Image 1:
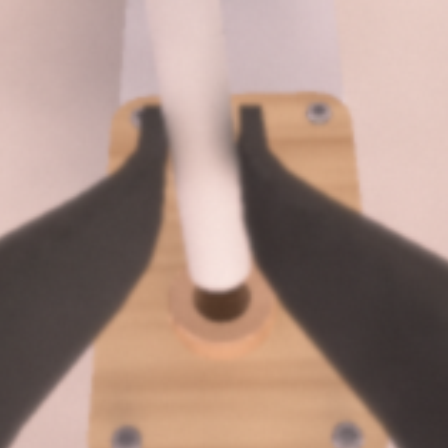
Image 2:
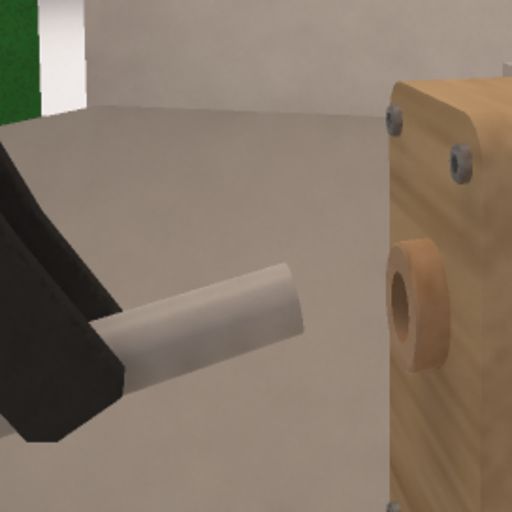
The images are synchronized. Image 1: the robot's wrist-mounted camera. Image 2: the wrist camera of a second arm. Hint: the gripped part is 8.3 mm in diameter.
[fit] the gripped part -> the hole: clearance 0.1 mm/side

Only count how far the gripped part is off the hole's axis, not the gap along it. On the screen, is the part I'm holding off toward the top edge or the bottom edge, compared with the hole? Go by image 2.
top
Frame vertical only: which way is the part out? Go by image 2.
Toward the top
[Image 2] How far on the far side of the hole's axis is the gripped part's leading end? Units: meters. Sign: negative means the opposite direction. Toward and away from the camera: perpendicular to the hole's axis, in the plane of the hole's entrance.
-0.0010
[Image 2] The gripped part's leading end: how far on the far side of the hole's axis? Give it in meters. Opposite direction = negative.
-0.0010
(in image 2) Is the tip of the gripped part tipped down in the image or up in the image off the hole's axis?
up
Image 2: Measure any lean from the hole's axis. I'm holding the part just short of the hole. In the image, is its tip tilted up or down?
Up
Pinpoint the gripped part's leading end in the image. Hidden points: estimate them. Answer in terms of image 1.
[219, 266]
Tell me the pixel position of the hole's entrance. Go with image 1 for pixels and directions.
[221, 297]
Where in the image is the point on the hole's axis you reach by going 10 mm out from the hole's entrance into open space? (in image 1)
[219, 257]
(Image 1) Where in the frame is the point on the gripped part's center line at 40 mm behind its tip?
[185, 24]
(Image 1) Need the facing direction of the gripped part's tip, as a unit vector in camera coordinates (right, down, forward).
[0.11, 0.81, 0.58]
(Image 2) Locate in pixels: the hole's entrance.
[399, 307]
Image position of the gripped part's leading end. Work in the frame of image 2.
[293, 298]
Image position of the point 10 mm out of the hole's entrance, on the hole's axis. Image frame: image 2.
[314, 320]
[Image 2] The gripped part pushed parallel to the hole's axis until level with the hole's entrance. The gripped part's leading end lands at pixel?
[399, 282]
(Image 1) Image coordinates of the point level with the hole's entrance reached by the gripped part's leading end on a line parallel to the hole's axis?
[222, 315]
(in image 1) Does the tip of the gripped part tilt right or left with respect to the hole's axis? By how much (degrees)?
right, 3.3°
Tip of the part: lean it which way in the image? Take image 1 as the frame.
Left
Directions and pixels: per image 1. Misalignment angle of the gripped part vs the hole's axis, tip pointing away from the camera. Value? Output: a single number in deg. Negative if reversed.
-9.9
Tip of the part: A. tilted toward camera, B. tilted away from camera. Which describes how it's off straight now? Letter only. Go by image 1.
A
